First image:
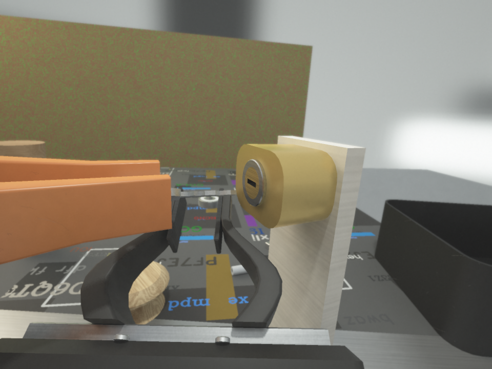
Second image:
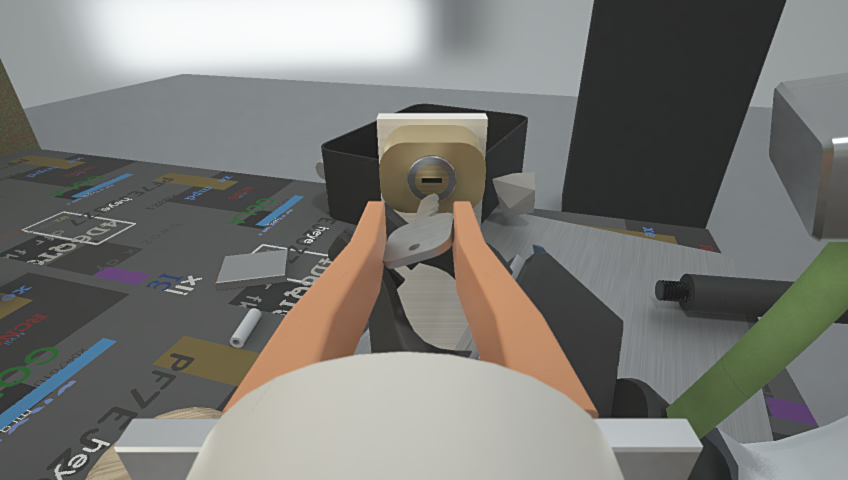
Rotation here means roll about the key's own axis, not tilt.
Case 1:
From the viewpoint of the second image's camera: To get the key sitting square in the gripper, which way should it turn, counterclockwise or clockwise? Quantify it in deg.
Clockwise, 23°
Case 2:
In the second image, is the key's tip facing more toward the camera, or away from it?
Away
